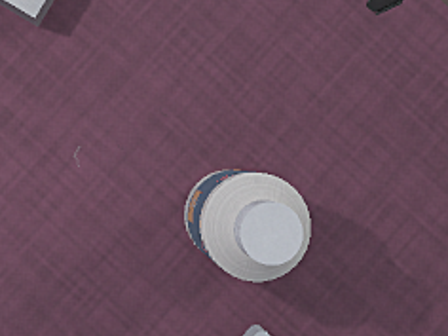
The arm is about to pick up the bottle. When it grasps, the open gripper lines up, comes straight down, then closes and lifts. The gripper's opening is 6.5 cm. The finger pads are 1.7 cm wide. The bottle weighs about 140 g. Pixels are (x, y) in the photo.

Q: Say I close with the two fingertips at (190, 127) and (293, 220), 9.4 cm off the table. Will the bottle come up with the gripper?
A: No.
